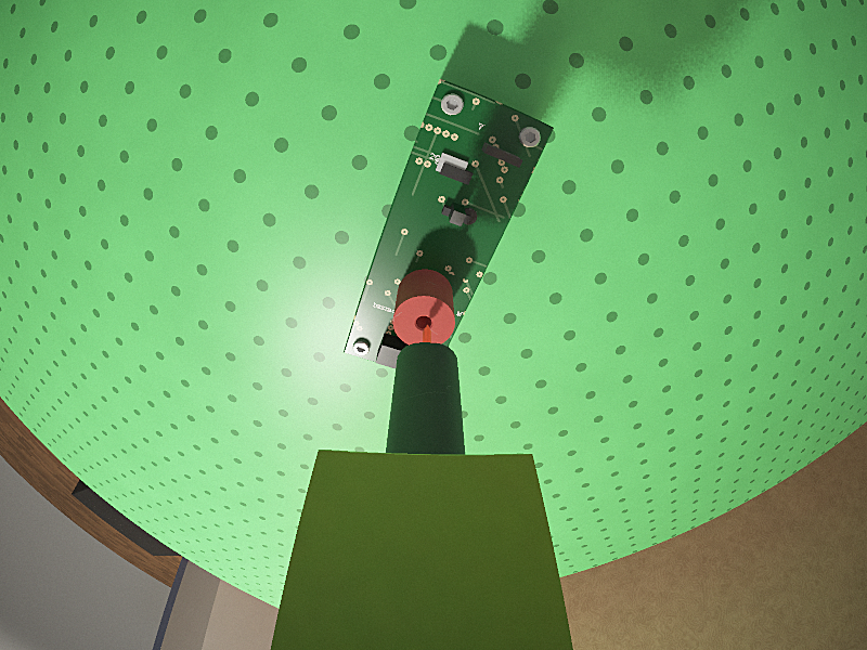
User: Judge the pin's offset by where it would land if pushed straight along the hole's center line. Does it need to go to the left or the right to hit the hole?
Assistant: left

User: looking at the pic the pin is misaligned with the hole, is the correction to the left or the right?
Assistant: to the left
